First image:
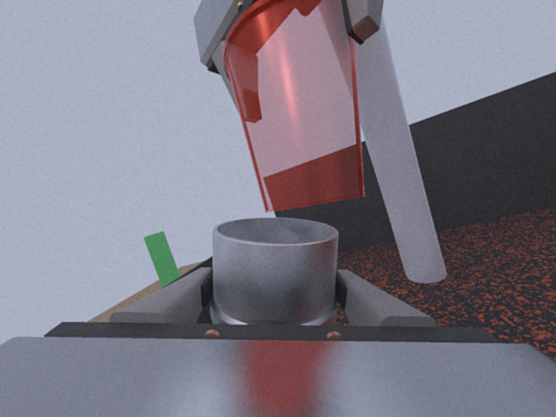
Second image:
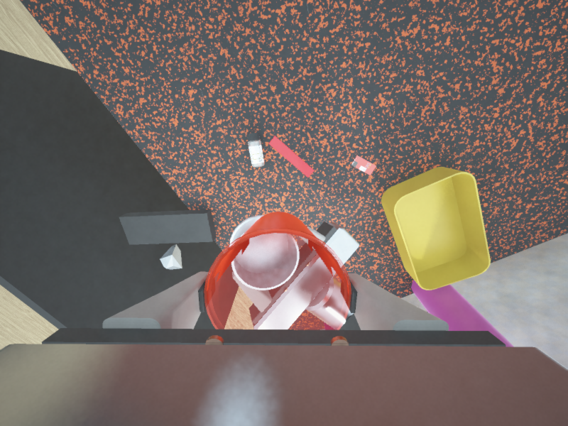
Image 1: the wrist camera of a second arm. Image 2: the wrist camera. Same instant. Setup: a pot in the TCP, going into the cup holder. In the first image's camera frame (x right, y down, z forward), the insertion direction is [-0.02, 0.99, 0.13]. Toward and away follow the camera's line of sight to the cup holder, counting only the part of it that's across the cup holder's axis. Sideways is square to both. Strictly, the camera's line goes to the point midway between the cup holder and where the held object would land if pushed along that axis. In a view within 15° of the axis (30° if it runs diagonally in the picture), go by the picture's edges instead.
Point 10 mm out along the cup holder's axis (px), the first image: [276, 206]
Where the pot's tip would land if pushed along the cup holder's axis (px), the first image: [311, 225]
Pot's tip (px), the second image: [278, 241]

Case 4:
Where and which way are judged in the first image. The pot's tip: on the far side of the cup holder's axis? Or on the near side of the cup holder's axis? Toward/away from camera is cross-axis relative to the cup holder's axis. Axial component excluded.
Far side
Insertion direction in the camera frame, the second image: [-0.23, -0.17, 0.96]
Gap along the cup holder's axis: 11 mm
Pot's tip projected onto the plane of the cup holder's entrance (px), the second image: [276, 237]
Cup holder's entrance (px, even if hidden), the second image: [266, 258]
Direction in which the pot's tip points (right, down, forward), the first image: [0.16, 0.99, 0.00]

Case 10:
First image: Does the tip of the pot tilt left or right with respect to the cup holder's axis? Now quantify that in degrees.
Right, 11°

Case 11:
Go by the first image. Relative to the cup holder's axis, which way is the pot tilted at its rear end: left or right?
Left

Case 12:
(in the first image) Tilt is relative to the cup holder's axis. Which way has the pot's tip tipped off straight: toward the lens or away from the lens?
Toward the lens, by 6°.

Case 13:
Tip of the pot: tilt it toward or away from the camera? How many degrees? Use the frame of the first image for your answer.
Away, 6°
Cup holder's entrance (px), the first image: [275, 227]
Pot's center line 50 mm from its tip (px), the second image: [278, 271]
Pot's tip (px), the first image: [312, 205]

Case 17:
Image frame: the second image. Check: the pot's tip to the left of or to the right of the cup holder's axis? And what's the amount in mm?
Right, 16 mm

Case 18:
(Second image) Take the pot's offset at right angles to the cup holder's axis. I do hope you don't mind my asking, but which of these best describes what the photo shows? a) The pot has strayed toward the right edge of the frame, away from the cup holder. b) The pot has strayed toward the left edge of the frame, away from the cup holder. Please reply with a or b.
a
